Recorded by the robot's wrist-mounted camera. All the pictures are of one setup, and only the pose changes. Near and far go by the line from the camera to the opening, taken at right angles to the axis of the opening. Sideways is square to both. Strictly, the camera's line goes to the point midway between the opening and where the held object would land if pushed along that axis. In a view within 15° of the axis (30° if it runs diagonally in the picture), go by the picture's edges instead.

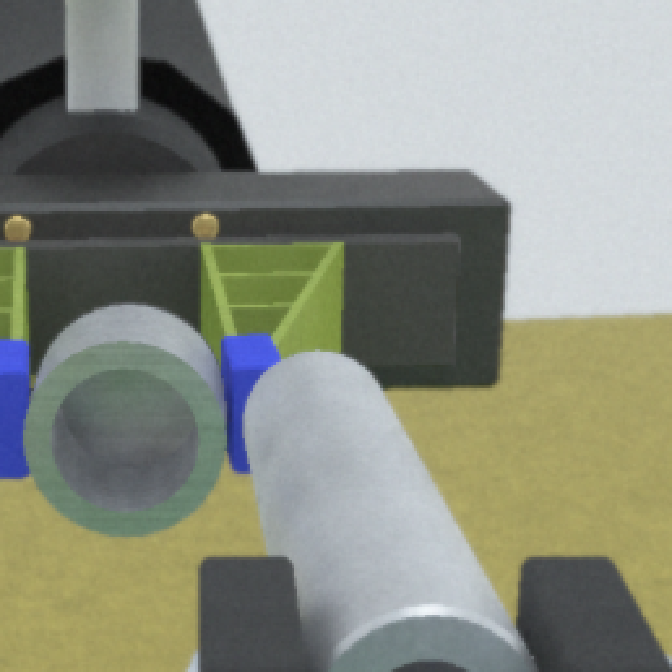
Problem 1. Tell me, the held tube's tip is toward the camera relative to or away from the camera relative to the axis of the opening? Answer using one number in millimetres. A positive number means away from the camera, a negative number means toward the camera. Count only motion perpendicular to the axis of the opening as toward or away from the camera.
-2.8
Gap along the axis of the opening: 3.6 mm

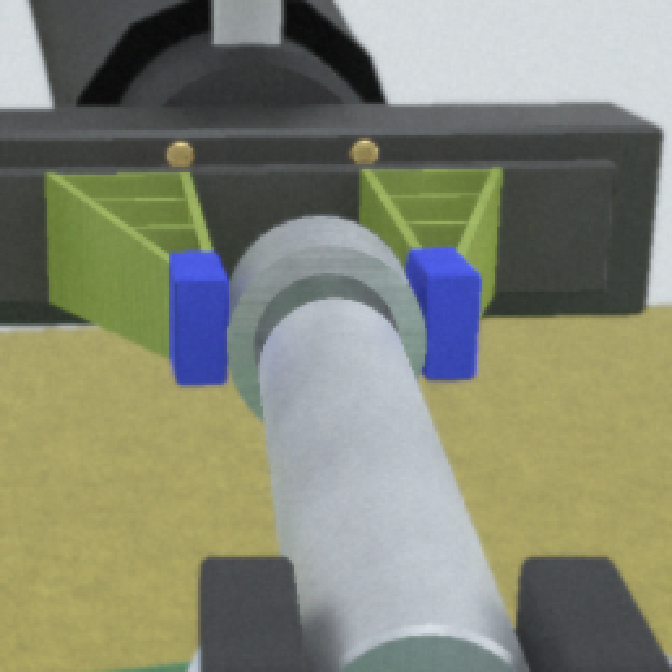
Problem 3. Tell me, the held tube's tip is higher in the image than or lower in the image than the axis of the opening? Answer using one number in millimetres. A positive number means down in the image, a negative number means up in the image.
0.0
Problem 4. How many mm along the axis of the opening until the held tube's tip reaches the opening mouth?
Hard to tell from nearly end-on: roughly 2 to 31 mm. A look from the side would settle it.

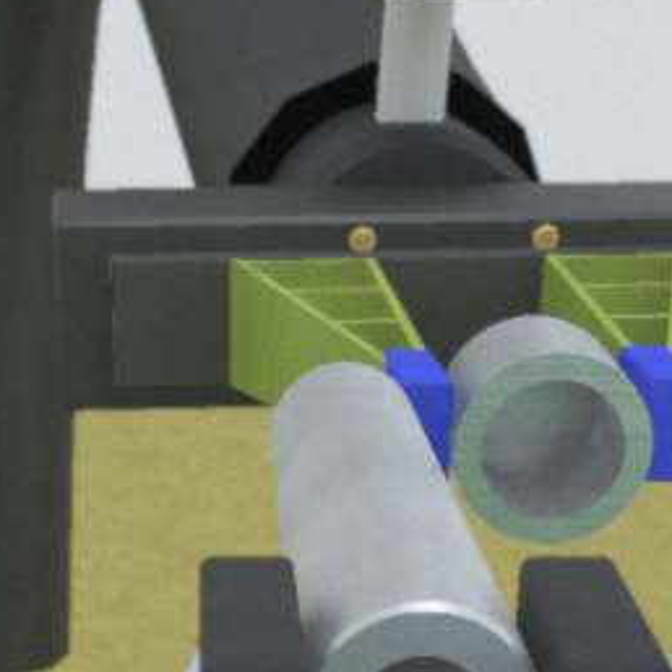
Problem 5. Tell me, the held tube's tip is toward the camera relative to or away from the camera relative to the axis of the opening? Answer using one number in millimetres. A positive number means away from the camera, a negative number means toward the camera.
-17.4
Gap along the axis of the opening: 8.3 mm

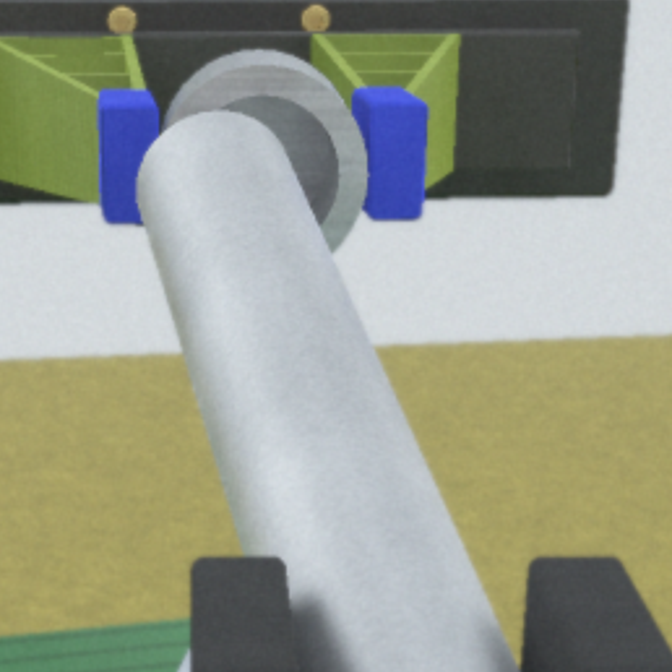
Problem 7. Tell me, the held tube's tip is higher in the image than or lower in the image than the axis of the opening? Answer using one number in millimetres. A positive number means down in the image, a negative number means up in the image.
-0.5
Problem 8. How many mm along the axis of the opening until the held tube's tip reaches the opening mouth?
Hard to tell from nearly end-on: roughly 1 to 29 mm. A look from the side would settle it.

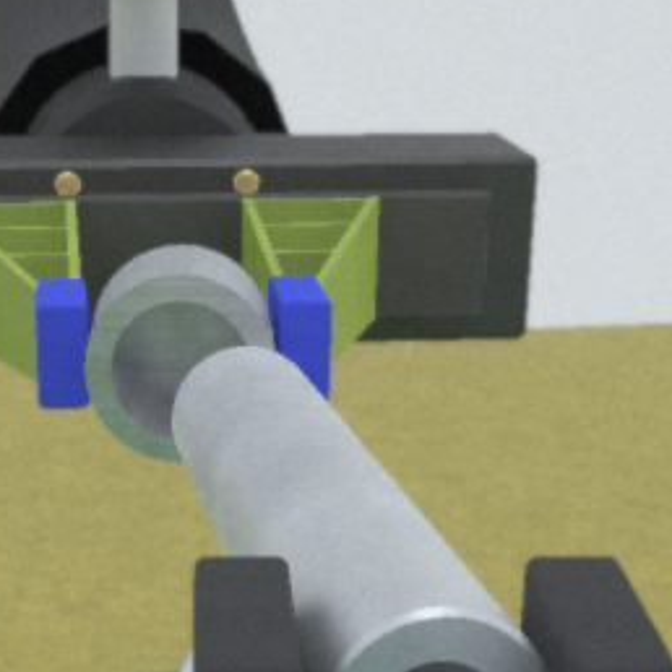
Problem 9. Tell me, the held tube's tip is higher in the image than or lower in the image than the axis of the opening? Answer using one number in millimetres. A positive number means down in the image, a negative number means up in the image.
0.7
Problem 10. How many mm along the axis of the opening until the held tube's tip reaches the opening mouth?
Hard to tell from nearly end-on: roughly 12 to 42 mm. A look from the side would settle it.

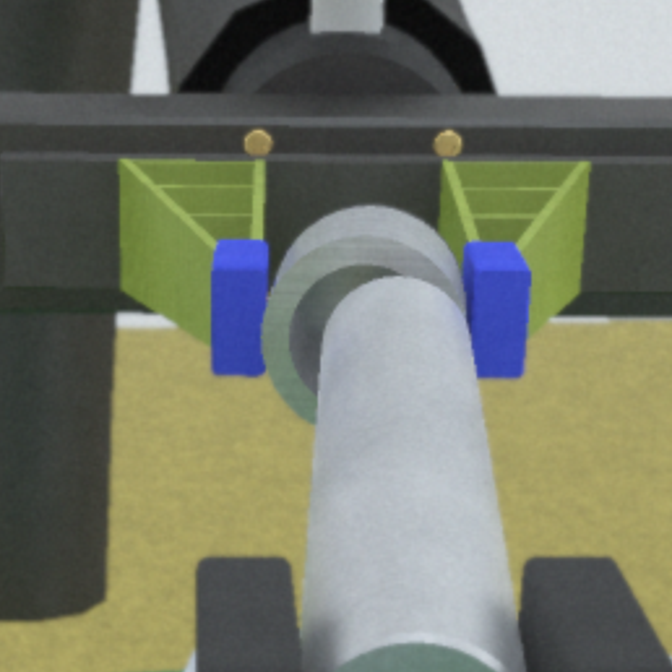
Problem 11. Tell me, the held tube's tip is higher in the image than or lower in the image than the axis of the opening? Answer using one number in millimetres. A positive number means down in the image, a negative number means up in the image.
-0.2
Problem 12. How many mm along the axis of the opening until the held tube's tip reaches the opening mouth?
Hard to tell from nearly end-on: roughly 0 to 23 mm. A look from the side would settle it.

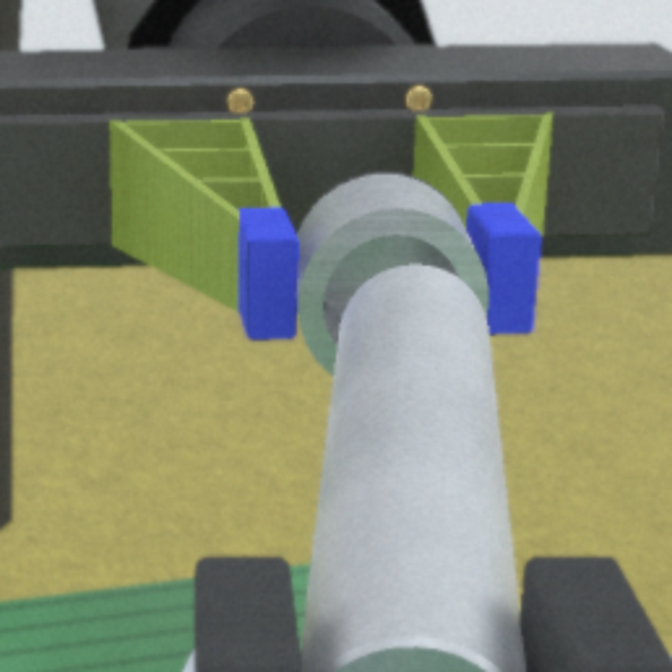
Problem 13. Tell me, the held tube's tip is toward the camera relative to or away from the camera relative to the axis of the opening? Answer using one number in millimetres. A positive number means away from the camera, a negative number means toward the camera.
-3.7
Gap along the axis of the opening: 29.5 mm

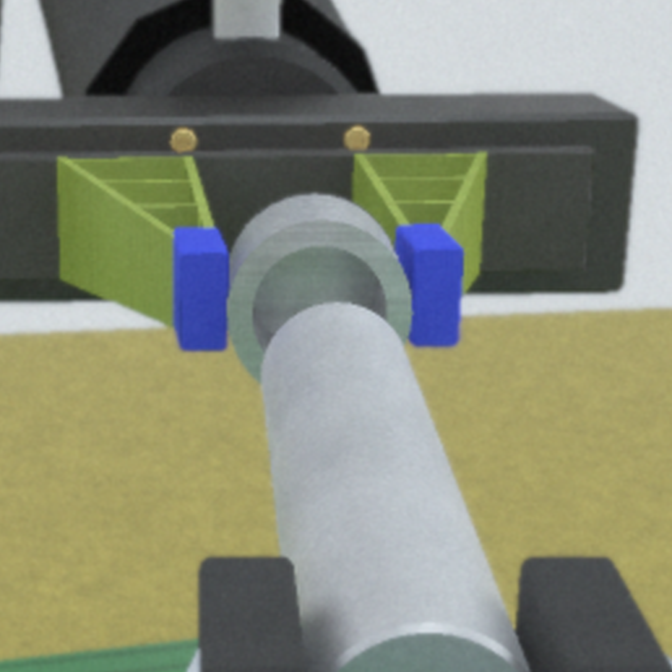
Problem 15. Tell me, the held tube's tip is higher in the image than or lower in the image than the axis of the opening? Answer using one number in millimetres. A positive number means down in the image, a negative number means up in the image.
0.0
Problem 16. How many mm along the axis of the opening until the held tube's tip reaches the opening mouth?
Hard to tell from nearly end-on: roughly 24 to 56 mm. A look from the side would settle it.
